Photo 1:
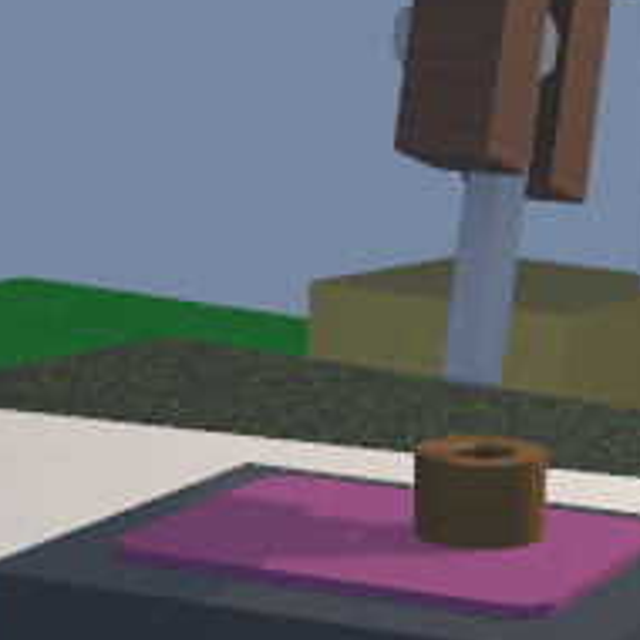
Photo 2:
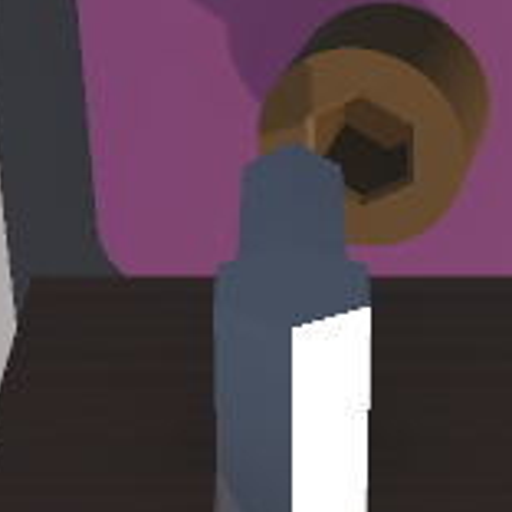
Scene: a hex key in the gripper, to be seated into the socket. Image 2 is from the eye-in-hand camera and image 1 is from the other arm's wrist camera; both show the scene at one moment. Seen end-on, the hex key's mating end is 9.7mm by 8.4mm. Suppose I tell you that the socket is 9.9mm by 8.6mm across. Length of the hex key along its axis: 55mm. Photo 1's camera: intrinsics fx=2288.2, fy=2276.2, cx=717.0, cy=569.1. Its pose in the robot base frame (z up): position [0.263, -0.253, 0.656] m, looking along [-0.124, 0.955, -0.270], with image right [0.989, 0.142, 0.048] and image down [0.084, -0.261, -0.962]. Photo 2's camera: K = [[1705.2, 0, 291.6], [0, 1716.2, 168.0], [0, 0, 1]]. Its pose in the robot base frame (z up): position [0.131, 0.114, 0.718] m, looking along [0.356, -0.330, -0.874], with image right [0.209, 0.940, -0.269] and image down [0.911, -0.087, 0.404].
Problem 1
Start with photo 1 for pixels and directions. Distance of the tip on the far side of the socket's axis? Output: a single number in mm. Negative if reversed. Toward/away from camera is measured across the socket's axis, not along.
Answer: -2.9
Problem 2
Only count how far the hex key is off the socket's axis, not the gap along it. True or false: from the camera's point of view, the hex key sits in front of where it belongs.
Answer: True
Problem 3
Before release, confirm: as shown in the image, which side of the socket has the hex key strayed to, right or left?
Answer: Left
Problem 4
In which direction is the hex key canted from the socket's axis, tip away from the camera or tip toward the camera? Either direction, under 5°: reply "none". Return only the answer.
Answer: Toward
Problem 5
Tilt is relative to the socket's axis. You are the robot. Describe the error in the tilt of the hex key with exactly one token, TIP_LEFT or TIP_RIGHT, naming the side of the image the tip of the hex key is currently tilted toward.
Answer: TIP_LEFT
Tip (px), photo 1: (469, 384)
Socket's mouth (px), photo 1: (481, 450)
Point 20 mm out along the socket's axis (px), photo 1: (483, 316)
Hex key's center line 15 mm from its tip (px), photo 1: (483, 282)
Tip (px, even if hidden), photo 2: (292, 189)
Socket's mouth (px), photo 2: (359, 149)
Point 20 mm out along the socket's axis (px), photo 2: (300, 248)
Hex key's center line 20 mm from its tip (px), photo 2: (292, 302)
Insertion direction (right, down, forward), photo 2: [0.27, -0.40, 0.87]
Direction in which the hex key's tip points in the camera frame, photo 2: [0.00, -0.41, 0.91]
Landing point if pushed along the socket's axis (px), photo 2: (323, 141)
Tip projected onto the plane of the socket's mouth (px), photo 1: (468, 454)
